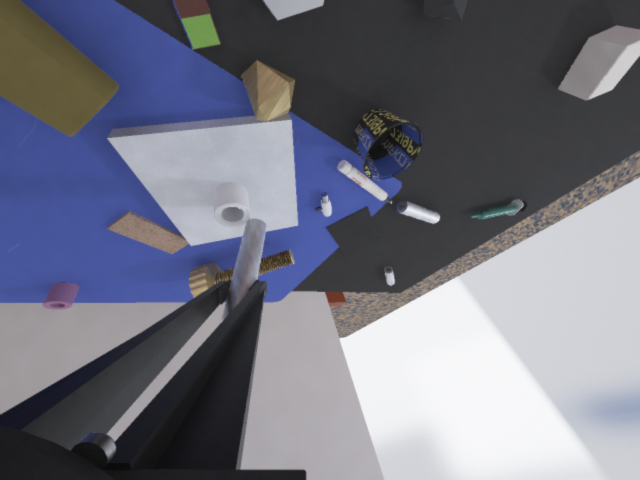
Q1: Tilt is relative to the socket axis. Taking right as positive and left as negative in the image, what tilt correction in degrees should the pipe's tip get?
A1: -15.1°
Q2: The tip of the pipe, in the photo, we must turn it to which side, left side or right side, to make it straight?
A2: left
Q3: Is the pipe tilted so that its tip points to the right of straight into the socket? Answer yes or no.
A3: yes
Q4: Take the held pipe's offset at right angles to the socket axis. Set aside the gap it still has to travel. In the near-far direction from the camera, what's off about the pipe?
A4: It's too far from the camera.
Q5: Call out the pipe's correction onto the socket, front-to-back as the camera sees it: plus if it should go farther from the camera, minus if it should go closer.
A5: -7.5 mm
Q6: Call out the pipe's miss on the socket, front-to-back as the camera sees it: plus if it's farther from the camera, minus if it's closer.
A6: +7.5 mm
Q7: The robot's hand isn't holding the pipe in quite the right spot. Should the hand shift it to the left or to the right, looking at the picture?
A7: It should shift it to the left.
